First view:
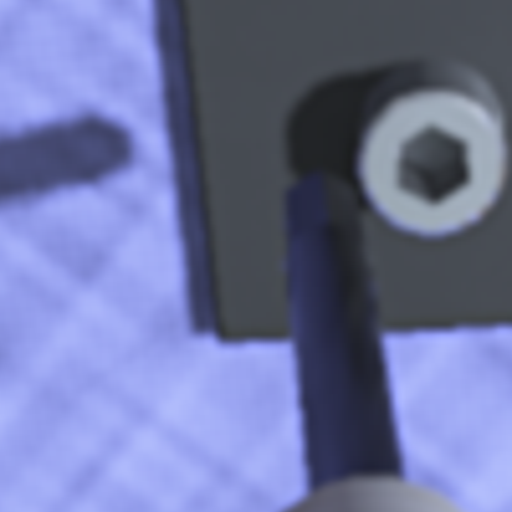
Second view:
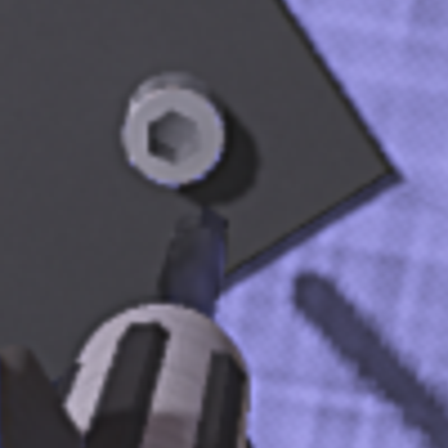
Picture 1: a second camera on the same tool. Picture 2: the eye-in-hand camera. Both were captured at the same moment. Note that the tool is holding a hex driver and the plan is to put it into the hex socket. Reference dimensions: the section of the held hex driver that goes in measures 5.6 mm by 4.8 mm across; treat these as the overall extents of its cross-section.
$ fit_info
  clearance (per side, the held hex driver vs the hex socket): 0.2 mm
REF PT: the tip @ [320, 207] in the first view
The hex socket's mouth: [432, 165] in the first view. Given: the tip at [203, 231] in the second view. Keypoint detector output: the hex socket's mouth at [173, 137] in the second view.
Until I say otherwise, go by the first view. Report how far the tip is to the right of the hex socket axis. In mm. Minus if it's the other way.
-7.7

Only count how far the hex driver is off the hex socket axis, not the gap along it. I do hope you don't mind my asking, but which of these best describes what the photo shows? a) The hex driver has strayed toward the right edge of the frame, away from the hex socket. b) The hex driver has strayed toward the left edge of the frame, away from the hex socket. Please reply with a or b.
b

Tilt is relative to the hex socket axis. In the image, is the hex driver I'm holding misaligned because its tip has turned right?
No

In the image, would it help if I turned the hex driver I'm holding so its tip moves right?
Yes
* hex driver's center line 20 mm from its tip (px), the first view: [336, 329]
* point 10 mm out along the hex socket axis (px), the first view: [434, 218]
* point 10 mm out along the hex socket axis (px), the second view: [169, 162]
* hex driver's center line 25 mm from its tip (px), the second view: [186, 296]
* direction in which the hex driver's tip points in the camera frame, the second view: [0.03, -0.22, 0.97]
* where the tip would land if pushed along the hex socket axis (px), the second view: [204, 204]
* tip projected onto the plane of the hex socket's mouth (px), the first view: [323, 155]
